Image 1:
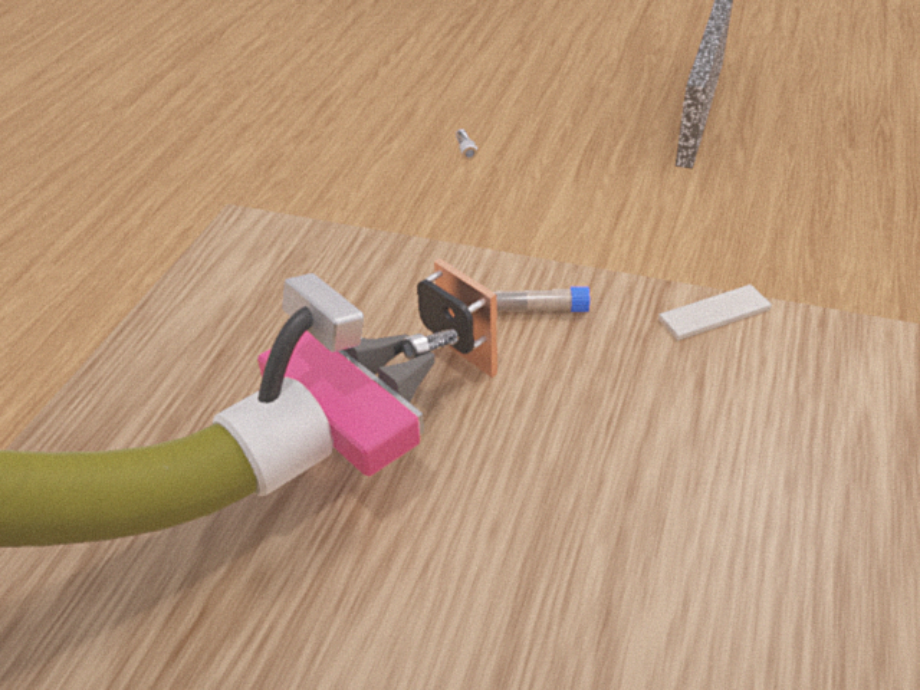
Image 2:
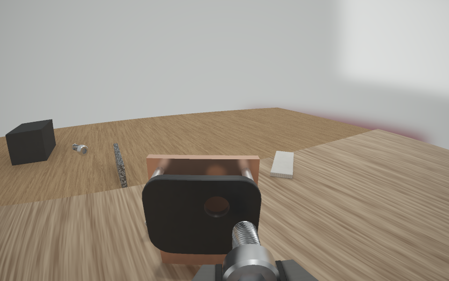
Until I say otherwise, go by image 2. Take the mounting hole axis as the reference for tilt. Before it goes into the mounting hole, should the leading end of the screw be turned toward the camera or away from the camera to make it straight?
toward
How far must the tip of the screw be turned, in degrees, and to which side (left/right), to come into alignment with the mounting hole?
2.5 degrees, left
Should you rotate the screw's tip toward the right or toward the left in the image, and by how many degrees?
Toward the left, 2.5°
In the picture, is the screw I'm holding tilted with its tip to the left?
No
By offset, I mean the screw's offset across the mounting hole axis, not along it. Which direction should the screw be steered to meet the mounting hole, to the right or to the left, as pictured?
It should be steered to the left.
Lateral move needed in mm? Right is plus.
-11.9 mm
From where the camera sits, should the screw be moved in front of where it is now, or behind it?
in front
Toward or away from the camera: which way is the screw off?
Away from the camera
